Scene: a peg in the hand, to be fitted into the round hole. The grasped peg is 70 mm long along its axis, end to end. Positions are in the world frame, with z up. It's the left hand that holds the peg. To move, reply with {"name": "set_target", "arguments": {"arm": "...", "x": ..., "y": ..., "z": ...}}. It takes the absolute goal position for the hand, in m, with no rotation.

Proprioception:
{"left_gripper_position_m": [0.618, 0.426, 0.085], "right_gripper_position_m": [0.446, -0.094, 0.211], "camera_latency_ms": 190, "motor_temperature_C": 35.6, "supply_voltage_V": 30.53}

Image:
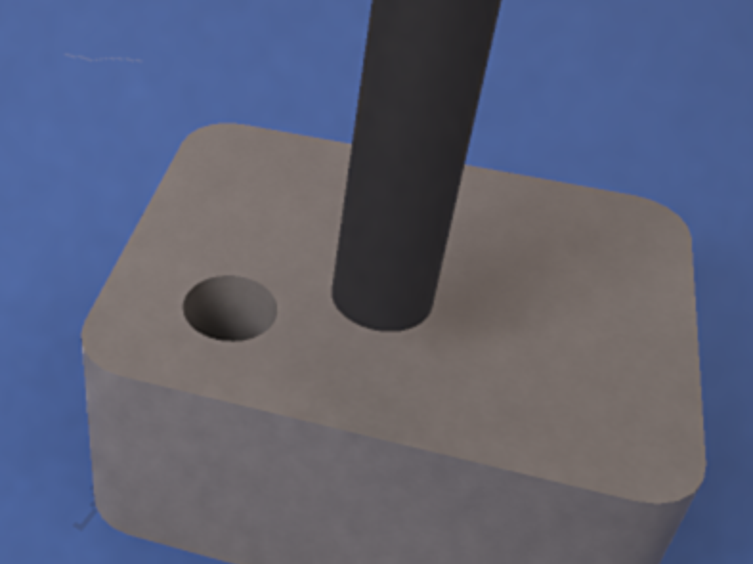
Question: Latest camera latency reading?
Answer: 190 ms
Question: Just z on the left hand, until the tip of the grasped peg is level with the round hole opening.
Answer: {"name": "set_target", "arguments": {"arm": "left", "x": 0.618, "y": 0.426, "z": 0.075}}
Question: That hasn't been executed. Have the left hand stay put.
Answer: {"name": "set_target", "arguments": {"arm": "left", "x": 0.618, "y": 0.426, "z": 0.085}}
